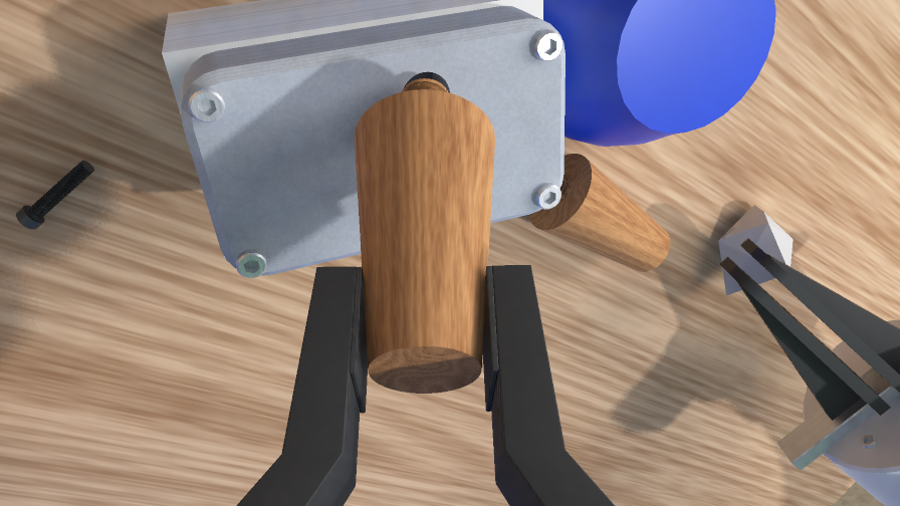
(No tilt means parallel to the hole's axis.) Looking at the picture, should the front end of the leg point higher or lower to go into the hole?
lower
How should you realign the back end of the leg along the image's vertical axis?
Tilt it up
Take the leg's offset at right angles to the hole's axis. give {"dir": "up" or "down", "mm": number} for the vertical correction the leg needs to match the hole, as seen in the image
{"dir": "down", "mm": 1}
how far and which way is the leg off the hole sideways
1 mm left
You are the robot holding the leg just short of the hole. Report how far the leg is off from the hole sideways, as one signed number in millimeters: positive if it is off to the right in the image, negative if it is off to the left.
-1 mm
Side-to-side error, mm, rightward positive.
-1 mm
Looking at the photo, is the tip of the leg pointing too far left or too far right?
It's pointing too far right.
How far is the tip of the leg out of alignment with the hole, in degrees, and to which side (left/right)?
15 degrees, right
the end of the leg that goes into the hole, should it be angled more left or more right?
left
